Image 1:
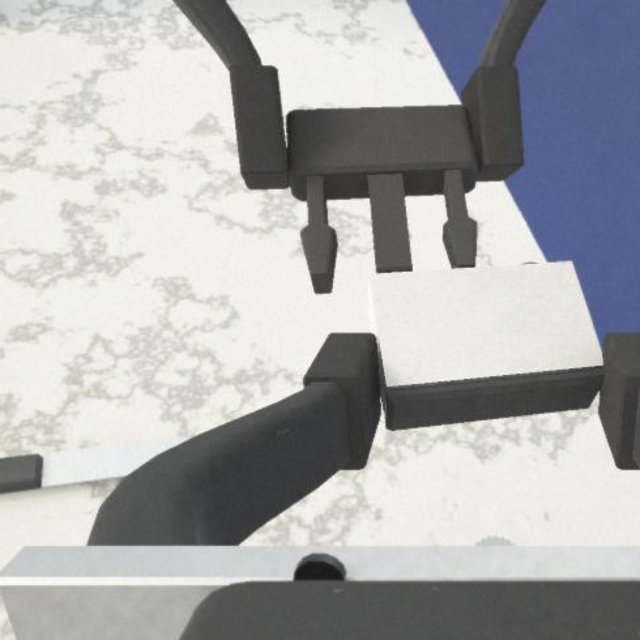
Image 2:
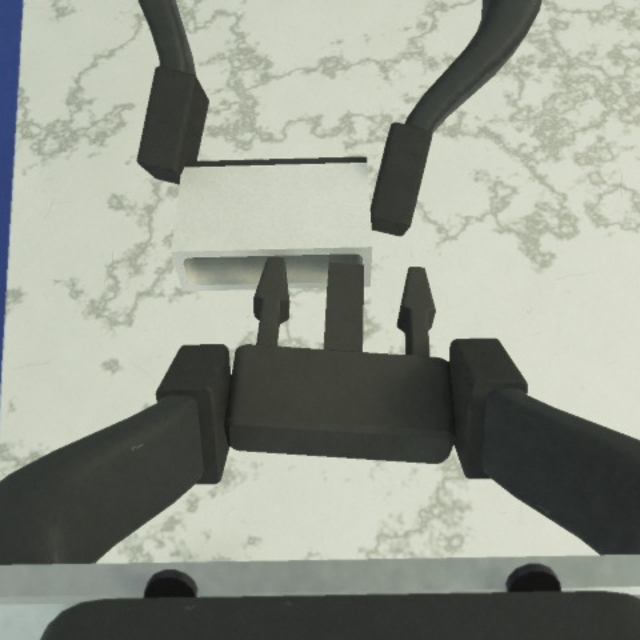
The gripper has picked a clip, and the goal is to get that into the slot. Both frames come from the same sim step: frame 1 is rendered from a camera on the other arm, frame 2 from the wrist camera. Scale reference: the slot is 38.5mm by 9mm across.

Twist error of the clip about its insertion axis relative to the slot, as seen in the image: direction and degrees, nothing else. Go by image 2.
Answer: clockwise 4.3°
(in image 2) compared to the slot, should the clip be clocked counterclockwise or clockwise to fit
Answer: counterclockwise
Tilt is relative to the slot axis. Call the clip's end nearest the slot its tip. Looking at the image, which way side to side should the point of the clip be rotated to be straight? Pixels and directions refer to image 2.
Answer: Left
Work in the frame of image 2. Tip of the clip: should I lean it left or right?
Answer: Left.
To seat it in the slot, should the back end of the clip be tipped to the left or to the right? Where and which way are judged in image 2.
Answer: right
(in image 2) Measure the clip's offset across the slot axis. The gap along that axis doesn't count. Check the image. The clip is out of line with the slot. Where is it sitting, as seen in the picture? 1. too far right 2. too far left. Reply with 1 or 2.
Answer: 1
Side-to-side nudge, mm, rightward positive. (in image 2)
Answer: -15.4 mm
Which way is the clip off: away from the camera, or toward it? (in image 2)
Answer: toward
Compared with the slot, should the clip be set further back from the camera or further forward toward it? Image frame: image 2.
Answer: Further back
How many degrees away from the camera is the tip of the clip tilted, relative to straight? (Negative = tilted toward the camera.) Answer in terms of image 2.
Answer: 4.8°
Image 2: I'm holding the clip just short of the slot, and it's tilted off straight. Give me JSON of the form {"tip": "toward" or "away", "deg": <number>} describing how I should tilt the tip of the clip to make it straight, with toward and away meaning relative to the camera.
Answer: {"tip": "toward", "deg": 4.8}
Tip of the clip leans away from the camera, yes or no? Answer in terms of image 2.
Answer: Yes
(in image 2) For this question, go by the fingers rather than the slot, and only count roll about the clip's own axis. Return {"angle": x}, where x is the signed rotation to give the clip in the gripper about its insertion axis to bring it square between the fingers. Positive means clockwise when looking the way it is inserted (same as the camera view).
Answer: {"angle": -4.4}
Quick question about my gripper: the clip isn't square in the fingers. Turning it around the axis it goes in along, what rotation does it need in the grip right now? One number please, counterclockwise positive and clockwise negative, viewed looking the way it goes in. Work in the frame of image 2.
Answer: 4.4°
